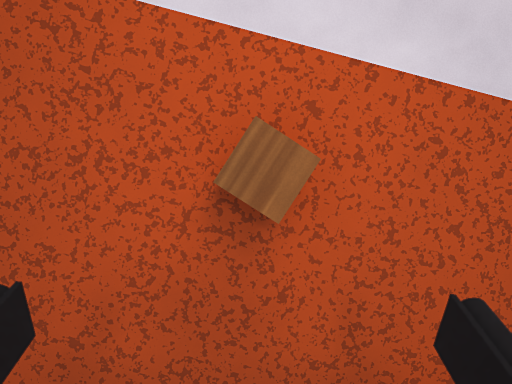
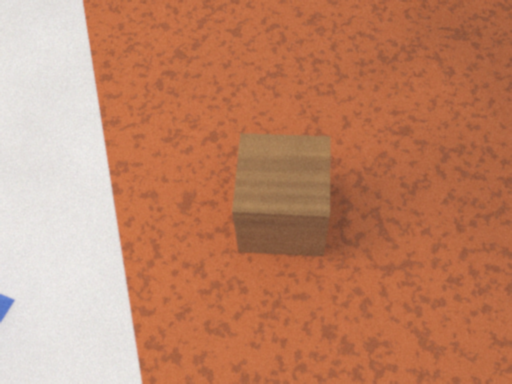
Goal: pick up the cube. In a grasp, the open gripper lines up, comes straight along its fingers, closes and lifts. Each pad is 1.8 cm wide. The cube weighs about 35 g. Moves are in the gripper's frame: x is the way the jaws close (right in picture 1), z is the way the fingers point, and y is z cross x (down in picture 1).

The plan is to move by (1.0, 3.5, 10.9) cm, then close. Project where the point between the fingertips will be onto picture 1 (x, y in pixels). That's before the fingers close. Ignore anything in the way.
(260, 226)

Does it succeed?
No

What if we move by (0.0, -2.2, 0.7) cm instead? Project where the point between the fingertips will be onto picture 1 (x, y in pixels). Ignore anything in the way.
(240, 229)

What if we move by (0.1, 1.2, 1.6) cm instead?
(241, 307)

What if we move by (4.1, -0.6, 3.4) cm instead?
(359, 235)

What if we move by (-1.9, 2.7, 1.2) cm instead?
(179, 351)

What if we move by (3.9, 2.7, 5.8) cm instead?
(328, 271)

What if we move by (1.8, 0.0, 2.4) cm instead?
(295, 263)

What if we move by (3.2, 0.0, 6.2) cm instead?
(319, 211)
